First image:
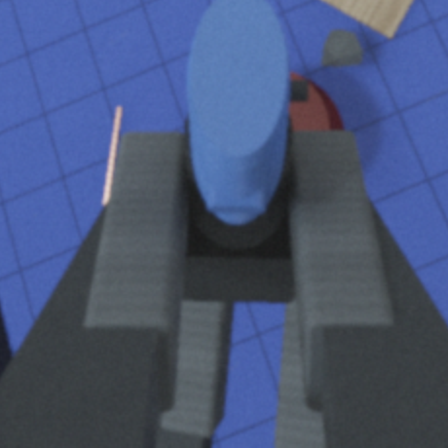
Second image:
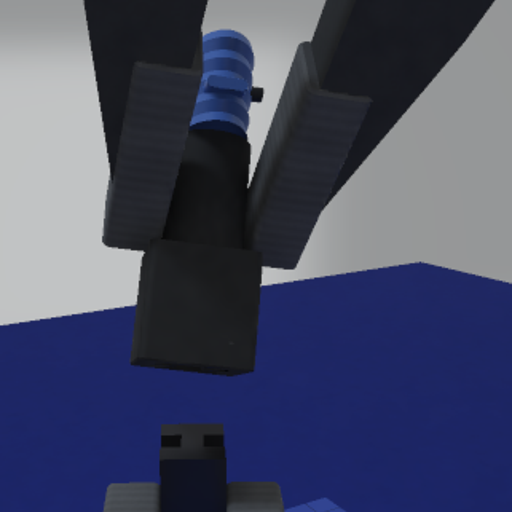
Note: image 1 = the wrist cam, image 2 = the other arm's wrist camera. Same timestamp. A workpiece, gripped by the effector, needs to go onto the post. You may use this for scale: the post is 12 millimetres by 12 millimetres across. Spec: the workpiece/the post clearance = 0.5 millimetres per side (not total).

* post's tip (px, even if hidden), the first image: (252, 238)
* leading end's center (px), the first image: (237, 243)
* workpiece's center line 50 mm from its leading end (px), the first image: (238, 107)
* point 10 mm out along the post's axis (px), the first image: (243, 247)
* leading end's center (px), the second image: (188, 368)
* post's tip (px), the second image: (192, 440)
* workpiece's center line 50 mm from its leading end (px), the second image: (213, 112)
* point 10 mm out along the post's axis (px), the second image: (191, 393)
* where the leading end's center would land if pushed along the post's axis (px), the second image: (189, 436)
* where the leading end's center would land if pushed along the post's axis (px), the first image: (251, 230)
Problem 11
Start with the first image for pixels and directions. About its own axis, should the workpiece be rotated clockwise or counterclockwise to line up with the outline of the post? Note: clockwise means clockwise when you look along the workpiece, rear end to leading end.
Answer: clockwise
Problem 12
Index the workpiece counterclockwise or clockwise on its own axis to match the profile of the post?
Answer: clockwise
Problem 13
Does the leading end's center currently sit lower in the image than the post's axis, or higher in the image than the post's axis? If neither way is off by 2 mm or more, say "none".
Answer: none
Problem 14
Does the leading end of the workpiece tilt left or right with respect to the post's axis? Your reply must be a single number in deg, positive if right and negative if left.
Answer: -9
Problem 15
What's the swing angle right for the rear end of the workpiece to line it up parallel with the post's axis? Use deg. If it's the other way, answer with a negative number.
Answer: -9
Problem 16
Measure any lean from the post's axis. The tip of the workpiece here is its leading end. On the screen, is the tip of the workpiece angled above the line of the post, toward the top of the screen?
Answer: No
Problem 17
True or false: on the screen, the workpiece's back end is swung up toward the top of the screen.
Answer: True
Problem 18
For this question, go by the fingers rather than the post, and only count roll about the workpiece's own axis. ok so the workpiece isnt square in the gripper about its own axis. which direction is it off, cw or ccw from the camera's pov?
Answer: cw
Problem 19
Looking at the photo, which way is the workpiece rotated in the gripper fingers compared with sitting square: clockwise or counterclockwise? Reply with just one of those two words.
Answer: clockwise
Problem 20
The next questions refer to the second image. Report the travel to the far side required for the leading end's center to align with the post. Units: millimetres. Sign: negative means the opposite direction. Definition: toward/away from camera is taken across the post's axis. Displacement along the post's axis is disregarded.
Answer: -1.5
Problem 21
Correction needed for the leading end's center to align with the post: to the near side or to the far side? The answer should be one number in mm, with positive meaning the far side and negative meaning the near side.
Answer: -1.5
